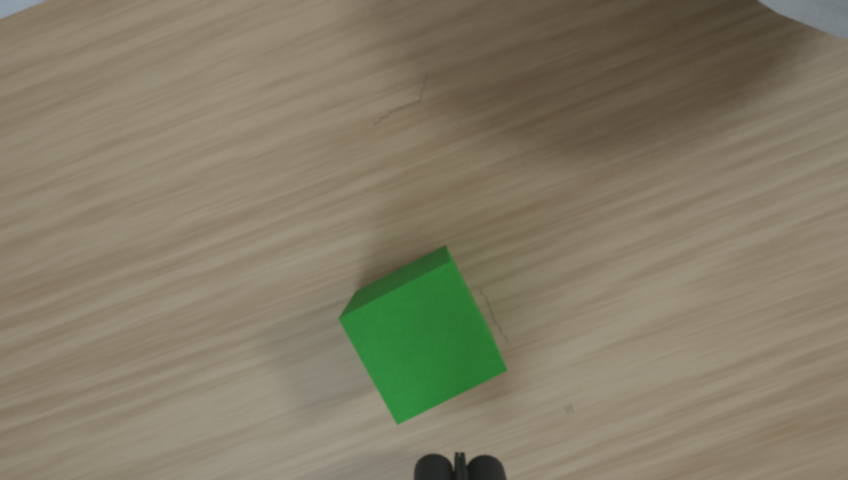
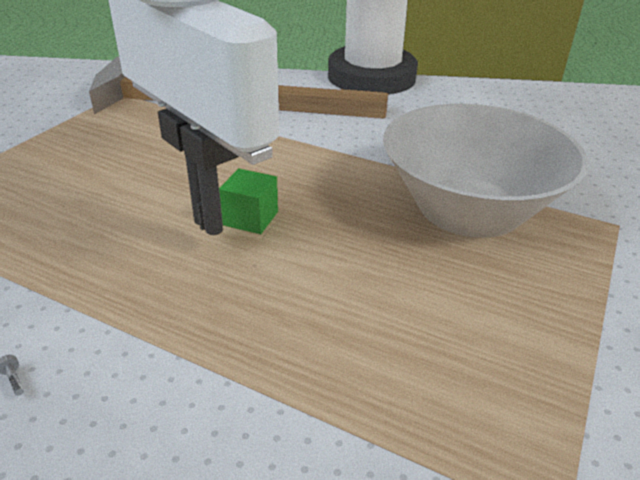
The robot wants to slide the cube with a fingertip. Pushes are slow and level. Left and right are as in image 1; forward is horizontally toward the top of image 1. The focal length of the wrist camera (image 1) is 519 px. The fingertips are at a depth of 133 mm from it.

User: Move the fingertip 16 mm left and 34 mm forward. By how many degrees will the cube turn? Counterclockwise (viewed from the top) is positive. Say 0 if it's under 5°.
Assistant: -39

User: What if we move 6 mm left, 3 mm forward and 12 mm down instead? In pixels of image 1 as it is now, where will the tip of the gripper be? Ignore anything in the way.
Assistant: (434, 434)
